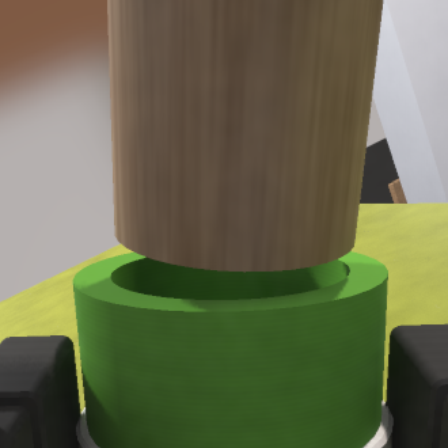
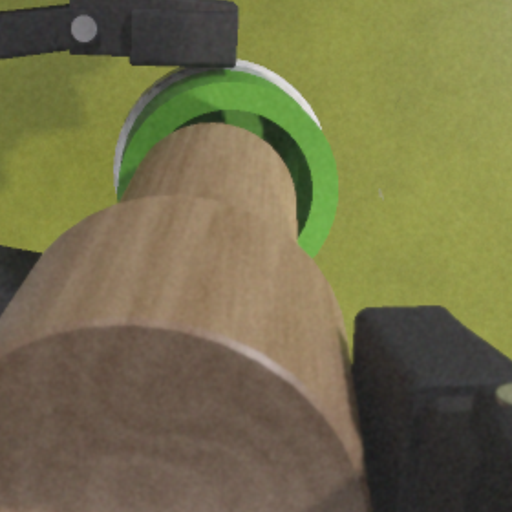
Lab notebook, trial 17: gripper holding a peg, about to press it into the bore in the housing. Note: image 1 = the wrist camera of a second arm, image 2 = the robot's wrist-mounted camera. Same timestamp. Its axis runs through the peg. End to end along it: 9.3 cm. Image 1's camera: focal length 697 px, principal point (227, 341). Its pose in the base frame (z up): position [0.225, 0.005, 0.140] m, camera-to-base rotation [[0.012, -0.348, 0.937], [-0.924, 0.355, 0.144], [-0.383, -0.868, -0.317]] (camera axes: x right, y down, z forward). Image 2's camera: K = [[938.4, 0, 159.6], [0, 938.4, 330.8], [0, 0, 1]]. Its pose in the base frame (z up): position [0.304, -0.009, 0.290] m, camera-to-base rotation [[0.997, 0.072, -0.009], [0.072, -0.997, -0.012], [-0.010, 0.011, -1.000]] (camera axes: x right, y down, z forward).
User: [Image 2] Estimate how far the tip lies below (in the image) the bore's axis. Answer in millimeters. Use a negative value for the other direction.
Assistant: 0.6
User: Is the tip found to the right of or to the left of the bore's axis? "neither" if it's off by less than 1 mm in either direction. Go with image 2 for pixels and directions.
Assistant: Left
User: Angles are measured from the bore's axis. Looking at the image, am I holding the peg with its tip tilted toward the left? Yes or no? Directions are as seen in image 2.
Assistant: No
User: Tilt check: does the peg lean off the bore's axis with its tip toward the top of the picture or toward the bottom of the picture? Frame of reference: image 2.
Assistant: Up
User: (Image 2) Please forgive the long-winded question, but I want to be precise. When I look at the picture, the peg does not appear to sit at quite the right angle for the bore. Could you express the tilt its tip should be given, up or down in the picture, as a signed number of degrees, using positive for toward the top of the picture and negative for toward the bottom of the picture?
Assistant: -3°
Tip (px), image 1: (234, 232)
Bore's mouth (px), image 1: (230, 269)
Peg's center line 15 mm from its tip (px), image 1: (240, 104)
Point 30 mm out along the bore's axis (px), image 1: (223, 17)
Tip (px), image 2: (211, 206)
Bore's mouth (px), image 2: (227, 195)
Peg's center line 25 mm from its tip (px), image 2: (200, 255)
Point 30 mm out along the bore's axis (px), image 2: (241, 242)
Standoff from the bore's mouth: 5.4 mm
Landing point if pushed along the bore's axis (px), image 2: (210, 199)
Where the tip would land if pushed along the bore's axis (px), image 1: (236, 274)
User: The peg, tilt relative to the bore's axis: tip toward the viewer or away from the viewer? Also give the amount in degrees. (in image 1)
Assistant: Away, 7°
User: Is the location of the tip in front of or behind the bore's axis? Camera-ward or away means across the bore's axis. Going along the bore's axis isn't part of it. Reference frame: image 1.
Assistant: In front
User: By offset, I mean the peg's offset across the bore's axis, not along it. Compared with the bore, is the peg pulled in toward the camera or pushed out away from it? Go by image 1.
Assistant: Pulled in
